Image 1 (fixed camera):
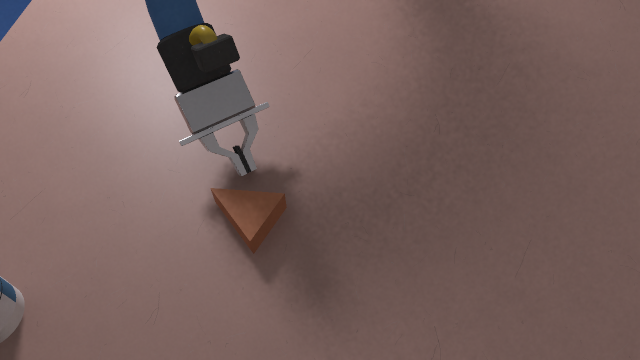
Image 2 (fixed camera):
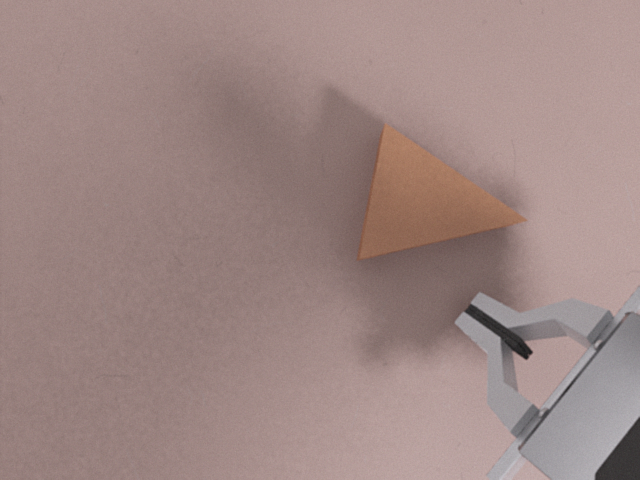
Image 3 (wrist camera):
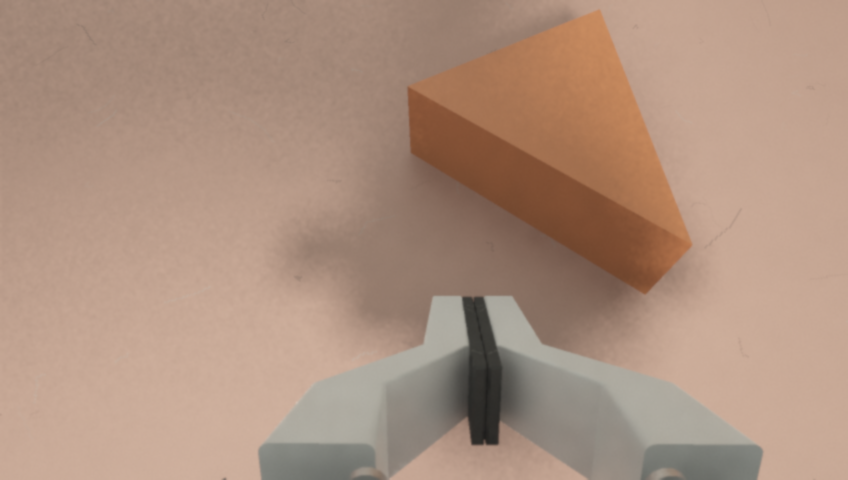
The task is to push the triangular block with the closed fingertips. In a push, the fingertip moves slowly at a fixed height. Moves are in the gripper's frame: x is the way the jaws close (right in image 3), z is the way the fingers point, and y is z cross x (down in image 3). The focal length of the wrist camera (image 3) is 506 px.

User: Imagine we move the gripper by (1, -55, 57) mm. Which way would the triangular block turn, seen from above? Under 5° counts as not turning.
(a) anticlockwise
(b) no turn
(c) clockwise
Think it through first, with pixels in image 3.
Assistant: The push goes from (471, 328) to (464, 80).
In image 3, it goes mostly up.
The center of mass is at (549, 137). Projected to the push's height, it's at (544, 151).
The push's line passes left of the center of mass.
Pushing up, left of the center of mass, turns it clockwise.
Answer: c
